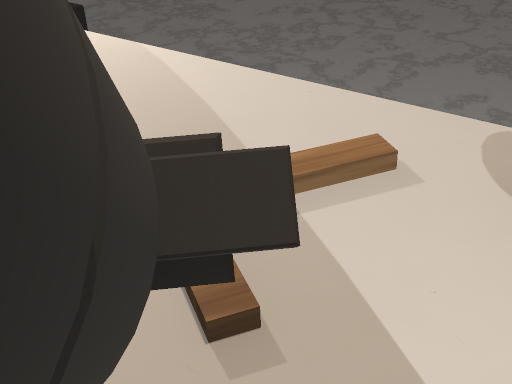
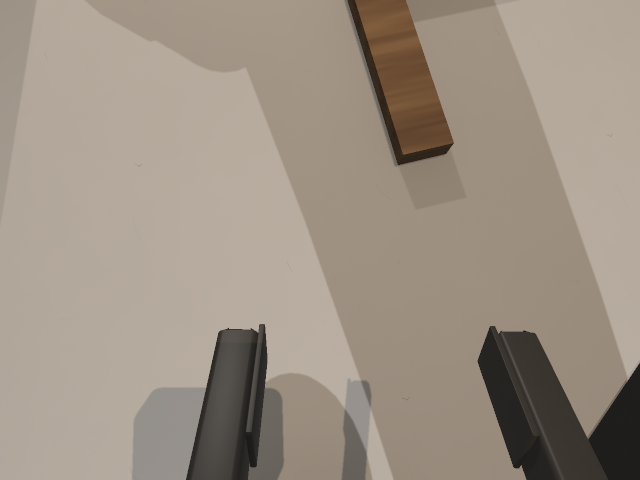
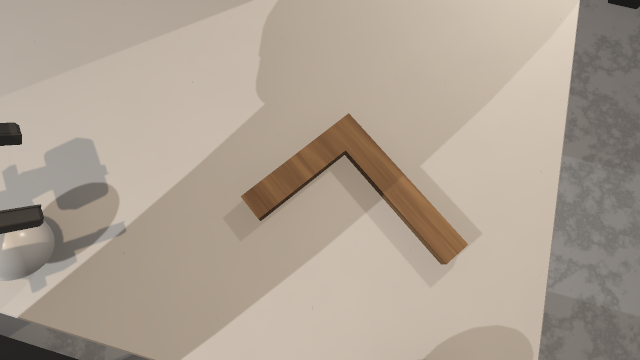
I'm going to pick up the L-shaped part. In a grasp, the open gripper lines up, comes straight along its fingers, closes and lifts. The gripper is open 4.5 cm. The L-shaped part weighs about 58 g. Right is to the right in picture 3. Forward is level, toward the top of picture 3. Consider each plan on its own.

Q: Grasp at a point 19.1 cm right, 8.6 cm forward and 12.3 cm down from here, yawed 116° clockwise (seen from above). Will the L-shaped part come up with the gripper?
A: No.

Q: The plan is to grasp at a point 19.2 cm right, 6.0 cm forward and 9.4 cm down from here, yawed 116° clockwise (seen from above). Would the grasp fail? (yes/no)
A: yes
